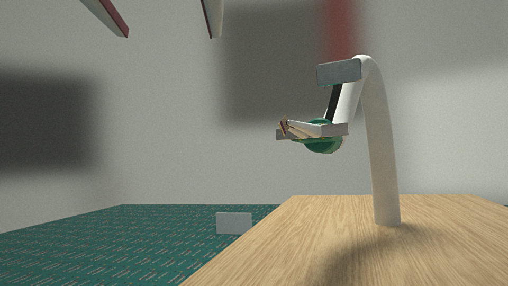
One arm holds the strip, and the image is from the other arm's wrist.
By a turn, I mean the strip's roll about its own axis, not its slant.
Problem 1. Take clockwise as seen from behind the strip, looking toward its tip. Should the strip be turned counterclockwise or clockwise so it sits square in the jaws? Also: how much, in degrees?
10° counterclockwise

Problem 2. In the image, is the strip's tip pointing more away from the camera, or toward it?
Toward
